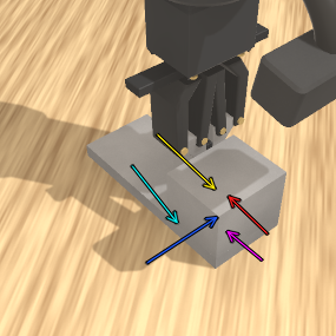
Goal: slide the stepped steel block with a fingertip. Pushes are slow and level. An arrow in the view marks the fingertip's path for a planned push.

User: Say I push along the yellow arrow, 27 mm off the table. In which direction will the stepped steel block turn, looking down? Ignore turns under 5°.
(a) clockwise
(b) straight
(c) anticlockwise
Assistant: b
